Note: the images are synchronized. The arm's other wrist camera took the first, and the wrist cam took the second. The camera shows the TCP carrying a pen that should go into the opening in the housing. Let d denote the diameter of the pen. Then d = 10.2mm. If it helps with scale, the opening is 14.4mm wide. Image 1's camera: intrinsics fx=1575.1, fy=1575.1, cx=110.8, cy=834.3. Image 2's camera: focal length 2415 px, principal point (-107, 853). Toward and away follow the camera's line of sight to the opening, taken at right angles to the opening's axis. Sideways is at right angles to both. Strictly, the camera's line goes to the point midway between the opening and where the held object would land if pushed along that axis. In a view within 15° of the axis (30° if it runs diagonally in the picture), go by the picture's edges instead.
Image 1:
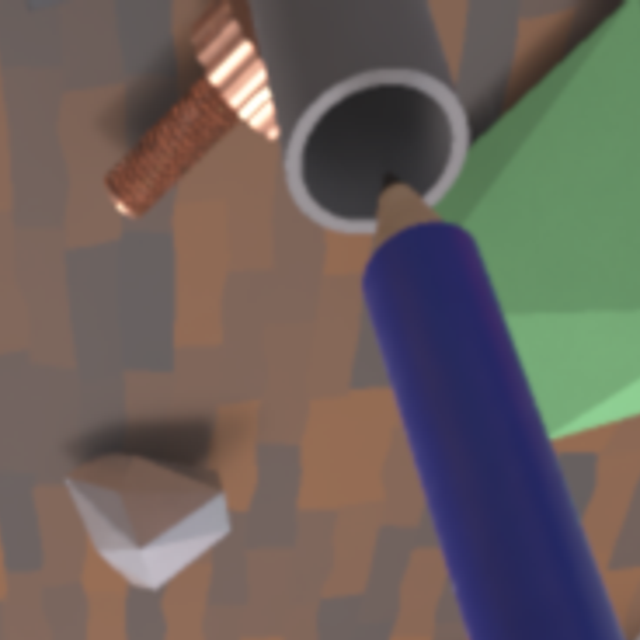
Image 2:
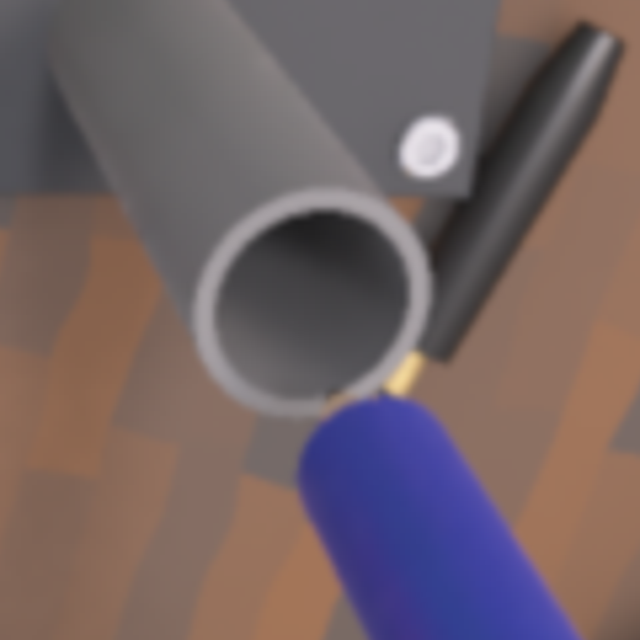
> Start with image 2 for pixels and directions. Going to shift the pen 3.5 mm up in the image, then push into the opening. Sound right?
No. Swing the pen's rear end 3 deg right, pivoting on its leading end. Then make that move, and guide it straight in.
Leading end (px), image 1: (388, 176)
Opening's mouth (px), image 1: (376, 155)
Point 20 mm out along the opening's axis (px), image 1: (413, 294)
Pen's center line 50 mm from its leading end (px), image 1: (534, 607)
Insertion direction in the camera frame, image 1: [-0.07, -0.84, 0.54]
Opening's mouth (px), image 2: (312, 306)
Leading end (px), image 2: (333, 396)
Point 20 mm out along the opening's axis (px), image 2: (385, 418)
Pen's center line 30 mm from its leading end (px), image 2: (437, 582)
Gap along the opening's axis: 8.2 mm
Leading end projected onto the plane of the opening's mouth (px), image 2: (305, 352)
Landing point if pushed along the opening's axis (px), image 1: (373, 122)
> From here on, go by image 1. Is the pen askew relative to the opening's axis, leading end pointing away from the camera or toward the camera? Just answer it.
Toward
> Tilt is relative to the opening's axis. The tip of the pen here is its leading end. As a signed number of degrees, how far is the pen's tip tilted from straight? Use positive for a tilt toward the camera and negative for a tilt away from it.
+2°
